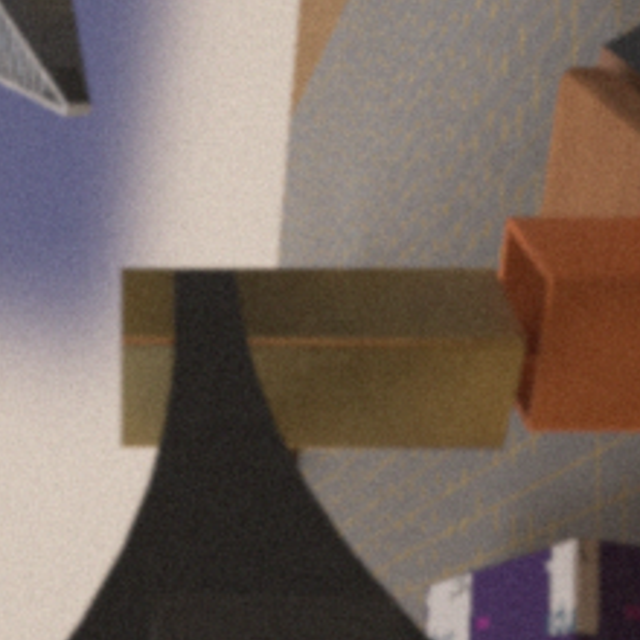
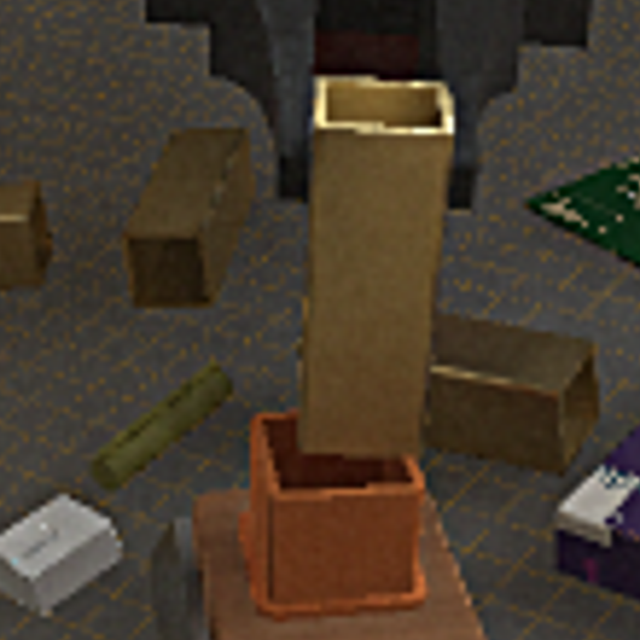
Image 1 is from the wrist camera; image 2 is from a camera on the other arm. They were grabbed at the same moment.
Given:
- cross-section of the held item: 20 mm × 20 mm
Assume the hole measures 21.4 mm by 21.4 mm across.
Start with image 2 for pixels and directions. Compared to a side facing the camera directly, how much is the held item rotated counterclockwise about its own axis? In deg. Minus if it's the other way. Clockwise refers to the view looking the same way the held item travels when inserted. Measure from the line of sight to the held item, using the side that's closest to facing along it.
3
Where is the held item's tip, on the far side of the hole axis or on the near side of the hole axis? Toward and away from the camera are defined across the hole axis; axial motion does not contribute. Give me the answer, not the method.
far side
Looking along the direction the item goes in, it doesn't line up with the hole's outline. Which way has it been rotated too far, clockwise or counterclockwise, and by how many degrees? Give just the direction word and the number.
clockwise 10
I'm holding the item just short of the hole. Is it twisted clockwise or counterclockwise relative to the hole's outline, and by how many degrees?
Clockwise, 10 degrees.
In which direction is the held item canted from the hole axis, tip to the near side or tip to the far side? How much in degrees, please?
0°
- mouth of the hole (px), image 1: (518, 321)
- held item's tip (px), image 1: (498, 357)
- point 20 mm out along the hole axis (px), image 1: (382, 321)
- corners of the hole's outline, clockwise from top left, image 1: (508, 227), (548, 283), (528, 420), (492, 354)
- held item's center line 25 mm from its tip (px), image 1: (327, 357)
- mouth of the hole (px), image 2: (335, 450)
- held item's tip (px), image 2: (359, 421)
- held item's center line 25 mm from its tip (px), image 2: (369, 286)
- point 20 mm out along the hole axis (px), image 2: (342, 343)
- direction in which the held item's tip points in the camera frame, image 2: [-0.12, 0.83, 0.55]
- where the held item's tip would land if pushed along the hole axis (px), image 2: (358, 438)
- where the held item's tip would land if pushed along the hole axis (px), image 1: (520, 357)
